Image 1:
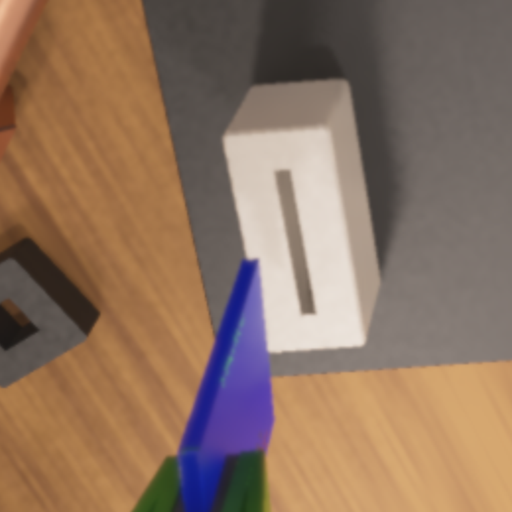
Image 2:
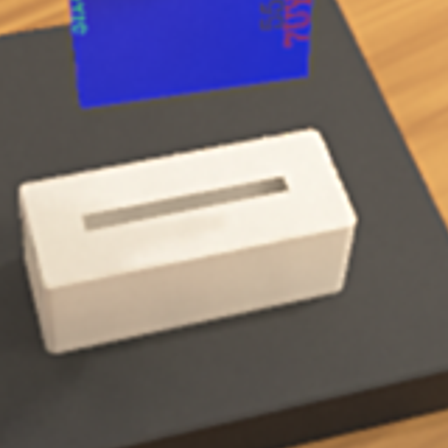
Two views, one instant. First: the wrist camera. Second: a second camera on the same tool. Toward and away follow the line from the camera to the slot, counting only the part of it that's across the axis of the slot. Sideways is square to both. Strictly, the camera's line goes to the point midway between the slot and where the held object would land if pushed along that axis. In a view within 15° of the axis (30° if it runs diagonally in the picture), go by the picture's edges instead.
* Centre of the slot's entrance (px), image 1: (295, 244)
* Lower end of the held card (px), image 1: (259, 340)
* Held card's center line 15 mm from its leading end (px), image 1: (234, 427)
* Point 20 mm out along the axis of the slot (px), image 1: (258, 340)
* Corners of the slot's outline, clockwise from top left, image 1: (273, 170), (290, 169), (317, 314), (300, 315)
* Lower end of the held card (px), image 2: (193, 86)
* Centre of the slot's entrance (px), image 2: (186, 202)
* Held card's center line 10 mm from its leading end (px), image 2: (192, 13)
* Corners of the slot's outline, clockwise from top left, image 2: (81, 215), (283, 175), (290, 191), (85, 231)
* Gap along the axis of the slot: 19.8 mm
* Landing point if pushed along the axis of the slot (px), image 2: (188, 202)
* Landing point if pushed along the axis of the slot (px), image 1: (296, 244)
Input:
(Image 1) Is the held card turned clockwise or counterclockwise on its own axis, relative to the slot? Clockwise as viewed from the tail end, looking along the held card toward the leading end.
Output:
Clockwise
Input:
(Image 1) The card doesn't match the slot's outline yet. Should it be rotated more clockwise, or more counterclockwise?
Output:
It should be rotated more counterclockwise.
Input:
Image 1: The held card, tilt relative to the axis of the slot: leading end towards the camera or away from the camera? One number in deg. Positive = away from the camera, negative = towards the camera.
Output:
4
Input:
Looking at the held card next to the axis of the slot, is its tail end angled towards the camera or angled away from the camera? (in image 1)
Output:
Towards
